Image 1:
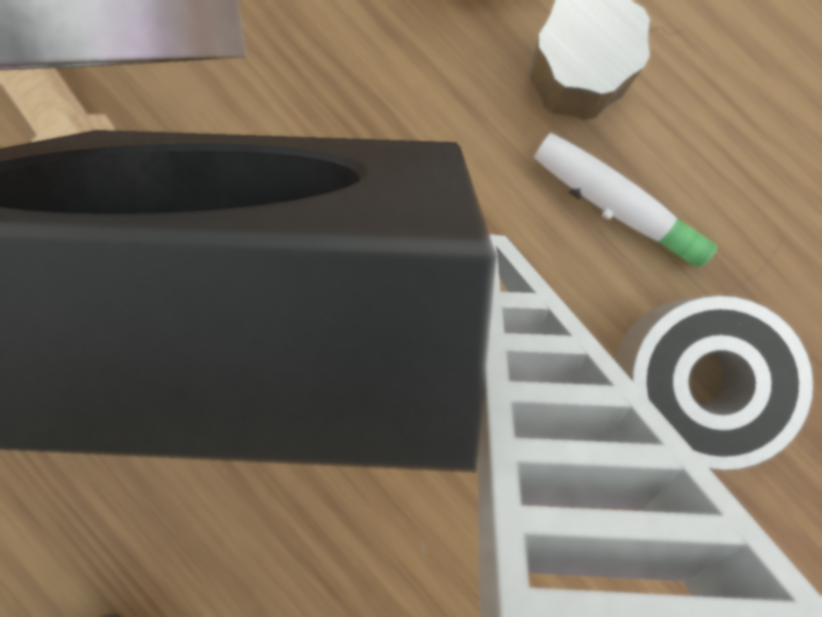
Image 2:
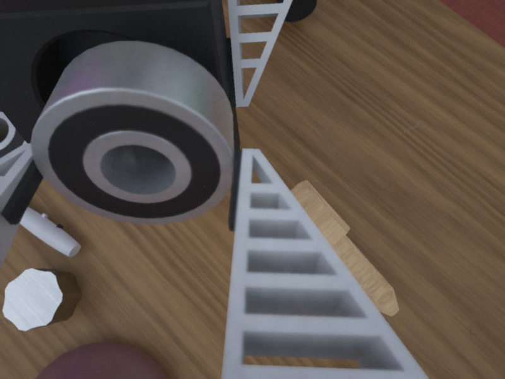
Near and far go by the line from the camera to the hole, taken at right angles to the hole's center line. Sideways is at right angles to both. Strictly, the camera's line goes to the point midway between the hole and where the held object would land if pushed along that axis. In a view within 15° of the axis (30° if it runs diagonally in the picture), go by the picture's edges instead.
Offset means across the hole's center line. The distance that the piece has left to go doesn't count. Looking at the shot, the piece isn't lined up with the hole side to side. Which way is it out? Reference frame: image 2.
Right
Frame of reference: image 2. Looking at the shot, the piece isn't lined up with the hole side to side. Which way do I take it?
Left
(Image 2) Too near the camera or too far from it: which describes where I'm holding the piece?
Too near the camera.
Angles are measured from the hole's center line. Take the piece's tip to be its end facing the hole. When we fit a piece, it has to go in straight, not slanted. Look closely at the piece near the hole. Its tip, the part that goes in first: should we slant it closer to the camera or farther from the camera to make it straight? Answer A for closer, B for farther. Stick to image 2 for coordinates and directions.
A
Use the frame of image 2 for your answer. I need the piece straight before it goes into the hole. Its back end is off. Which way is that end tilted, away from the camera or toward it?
Toward the camera.
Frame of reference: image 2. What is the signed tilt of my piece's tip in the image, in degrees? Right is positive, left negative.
-3°
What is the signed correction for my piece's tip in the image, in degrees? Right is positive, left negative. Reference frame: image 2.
3°
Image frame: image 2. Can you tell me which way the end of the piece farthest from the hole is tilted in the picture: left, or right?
Right
